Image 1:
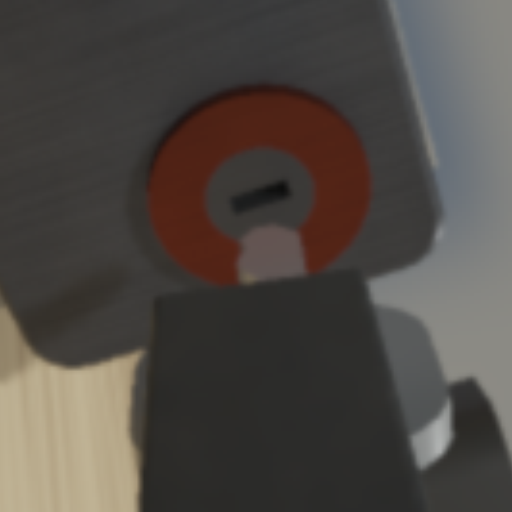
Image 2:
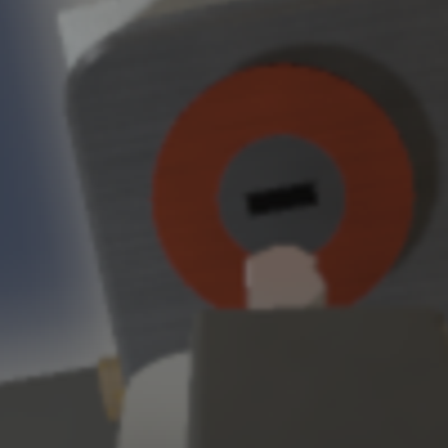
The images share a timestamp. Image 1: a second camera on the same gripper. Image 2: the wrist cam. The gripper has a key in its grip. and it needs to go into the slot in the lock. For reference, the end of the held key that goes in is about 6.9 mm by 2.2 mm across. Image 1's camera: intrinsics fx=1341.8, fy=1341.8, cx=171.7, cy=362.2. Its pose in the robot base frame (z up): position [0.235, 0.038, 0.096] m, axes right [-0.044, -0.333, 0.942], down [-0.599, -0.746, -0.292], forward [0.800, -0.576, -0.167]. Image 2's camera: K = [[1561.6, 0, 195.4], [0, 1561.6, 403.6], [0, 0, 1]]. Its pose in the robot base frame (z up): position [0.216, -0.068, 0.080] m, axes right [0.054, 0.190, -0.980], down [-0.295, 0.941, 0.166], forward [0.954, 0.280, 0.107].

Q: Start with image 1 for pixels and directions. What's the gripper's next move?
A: Tilt the key's rear end 10.1 degrees farther from the camera, pivoting on its tip. Twist it 10.6 degrees counterclockwise, as seen from its rear end. Shift the key 3.2 mm farther from the camera. Then slide it straight in.
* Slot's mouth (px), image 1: (259, 197)
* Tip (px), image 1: (266, 235)
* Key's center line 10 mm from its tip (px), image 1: (270, 272)
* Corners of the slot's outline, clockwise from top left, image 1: (227, 197), (286, 178), (292, 196), (234, 215)
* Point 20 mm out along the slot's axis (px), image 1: (278, 291)
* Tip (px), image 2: (283, 258)
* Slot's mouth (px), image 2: (281, 198)
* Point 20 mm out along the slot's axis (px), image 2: (281, 237)
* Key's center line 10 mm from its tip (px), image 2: (287, 301)
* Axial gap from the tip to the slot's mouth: 13.8 mm
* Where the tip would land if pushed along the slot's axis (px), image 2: (284, 230)
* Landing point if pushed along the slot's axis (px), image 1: (254, 173)
